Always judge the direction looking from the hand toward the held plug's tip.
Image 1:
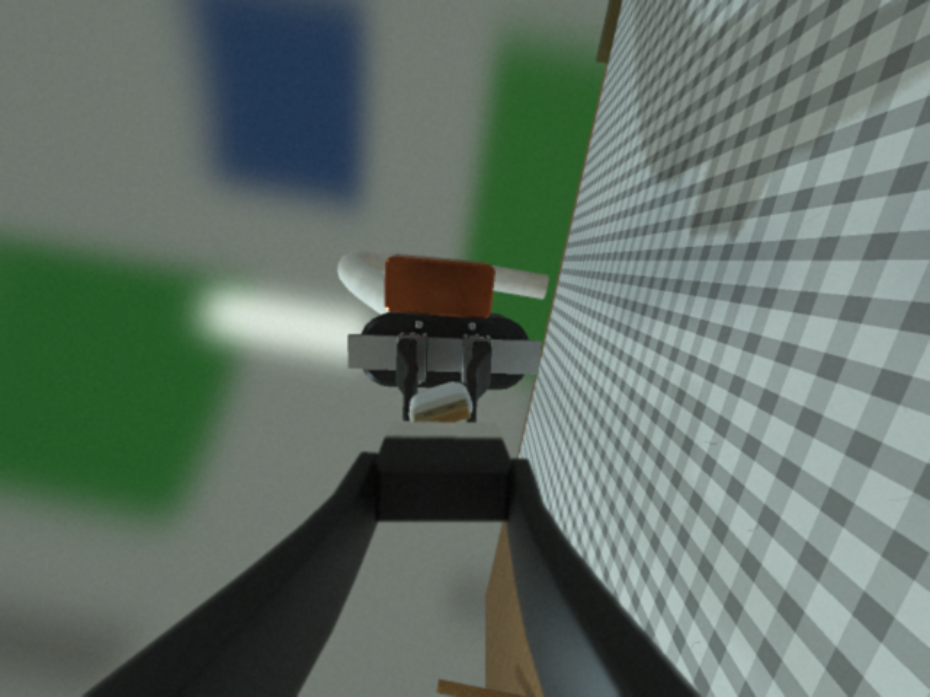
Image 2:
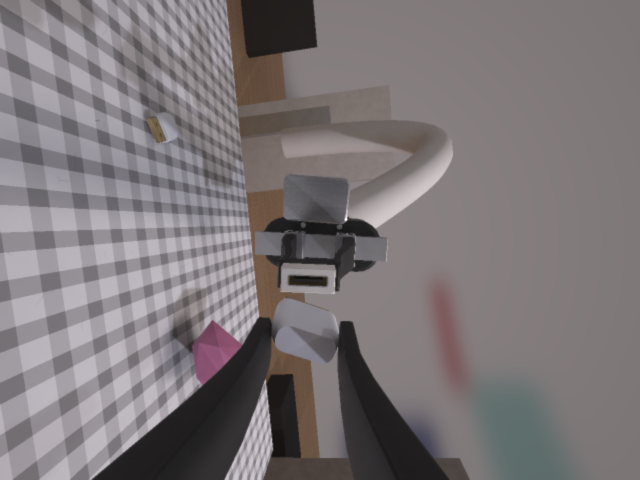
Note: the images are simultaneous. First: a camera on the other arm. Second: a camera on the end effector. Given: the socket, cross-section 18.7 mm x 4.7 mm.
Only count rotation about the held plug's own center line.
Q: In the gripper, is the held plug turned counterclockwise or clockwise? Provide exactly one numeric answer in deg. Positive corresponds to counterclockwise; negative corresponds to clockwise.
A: -18.1

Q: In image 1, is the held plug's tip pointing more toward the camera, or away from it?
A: toward

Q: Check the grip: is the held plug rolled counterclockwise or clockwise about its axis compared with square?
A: clockwise
